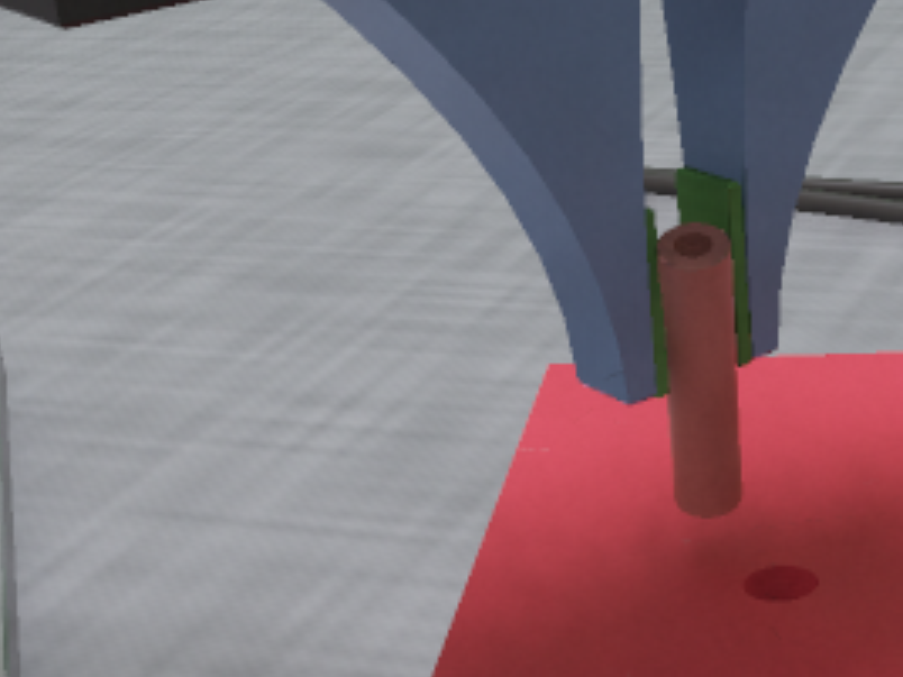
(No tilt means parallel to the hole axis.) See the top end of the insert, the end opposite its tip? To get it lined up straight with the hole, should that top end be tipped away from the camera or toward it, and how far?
Away from the camera, 19.0 degrees.
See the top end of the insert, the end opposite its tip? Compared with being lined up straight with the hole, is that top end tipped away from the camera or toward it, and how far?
Toward the camera, 19.0 degrees.
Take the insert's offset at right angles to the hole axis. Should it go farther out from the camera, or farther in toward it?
Farther in toward the camera, 9.7 mm.
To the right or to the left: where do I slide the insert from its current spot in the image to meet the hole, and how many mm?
To the right, 6.5 mm
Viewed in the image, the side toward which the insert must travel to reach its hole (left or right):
Right
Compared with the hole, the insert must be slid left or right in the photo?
Right
